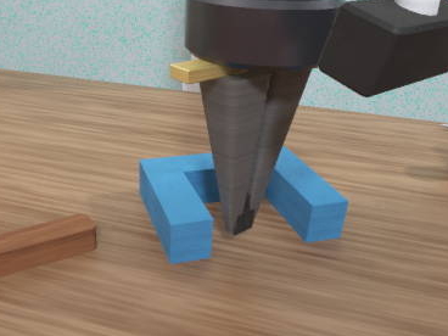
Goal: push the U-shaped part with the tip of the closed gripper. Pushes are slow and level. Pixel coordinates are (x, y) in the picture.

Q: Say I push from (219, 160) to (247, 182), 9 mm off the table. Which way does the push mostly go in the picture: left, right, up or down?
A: right

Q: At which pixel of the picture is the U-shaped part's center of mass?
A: (230, 191)

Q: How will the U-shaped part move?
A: It slides, and turns clockwise by about 10° (seen from above).
